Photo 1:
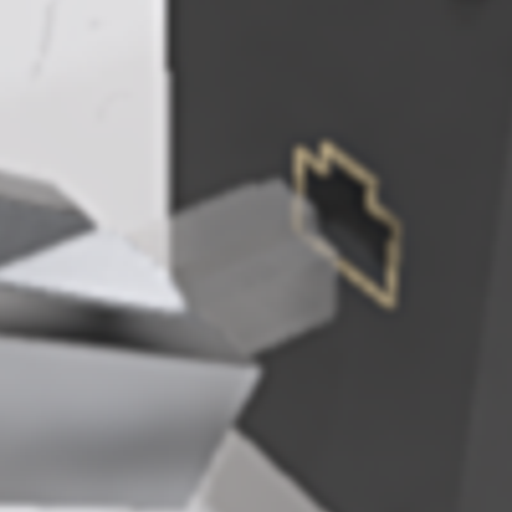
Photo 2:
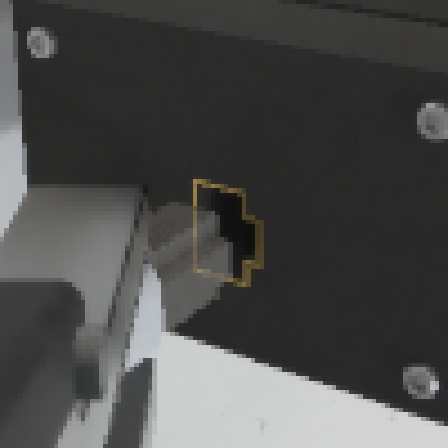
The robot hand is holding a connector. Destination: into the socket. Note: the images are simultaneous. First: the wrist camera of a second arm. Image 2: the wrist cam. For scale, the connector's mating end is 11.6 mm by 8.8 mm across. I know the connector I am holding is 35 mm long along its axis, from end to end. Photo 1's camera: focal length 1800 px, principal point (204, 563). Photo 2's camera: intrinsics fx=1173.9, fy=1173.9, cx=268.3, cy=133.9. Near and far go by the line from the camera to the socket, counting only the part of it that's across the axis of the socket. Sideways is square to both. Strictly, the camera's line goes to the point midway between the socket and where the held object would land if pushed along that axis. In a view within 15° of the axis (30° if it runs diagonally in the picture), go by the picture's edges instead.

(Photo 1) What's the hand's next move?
It's lined up and straight, so slide it straight in.
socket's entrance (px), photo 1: (344, 226)
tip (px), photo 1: (295, 248)
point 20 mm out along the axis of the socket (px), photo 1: (147, 311)
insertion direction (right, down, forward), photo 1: [0.82, -0.41, 0.40]
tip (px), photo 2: (196, 247)
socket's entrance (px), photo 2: (220, 232)
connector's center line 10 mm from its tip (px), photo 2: (148, 279)
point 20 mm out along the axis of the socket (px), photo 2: (122, 295)
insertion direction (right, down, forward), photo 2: [0.53, -0.30, 0.79]
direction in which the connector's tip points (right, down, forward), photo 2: [0.53, -0.30, 0.80]
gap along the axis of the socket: 5.2 mm
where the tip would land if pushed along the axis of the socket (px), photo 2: (219, 232)
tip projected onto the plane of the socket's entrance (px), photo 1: (344, 227)
